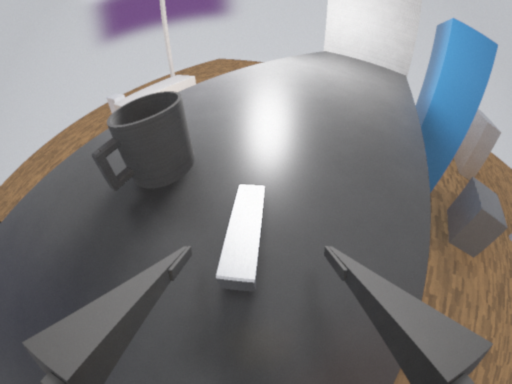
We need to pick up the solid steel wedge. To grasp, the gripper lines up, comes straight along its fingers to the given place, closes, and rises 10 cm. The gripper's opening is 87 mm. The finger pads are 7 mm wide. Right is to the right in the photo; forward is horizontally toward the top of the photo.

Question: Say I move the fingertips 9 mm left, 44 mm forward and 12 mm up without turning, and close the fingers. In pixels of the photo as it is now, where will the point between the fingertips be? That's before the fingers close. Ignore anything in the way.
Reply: [245, 190]

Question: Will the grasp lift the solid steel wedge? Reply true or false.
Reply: false

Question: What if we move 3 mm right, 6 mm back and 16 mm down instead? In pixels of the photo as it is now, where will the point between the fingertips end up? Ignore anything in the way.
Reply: [262, 270]

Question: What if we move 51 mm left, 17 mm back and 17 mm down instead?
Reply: [184, 282]

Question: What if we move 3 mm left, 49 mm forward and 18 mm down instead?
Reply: [254, 209]

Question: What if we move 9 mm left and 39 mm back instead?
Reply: [241, 313]
